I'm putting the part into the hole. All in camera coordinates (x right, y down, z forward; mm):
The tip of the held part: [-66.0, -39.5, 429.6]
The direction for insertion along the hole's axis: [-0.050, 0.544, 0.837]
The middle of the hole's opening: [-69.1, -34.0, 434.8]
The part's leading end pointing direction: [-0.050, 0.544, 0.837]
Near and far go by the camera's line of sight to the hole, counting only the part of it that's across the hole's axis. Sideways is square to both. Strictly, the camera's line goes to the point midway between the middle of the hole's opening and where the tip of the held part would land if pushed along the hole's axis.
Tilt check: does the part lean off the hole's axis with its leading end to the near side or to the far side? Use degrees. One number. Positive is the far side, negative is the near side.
0

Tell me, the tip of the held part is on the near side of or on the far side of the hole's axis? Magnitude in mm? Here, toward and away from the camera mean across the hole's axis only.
Far side, 1.3 mm

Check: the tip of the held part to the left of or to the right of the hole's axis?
Right
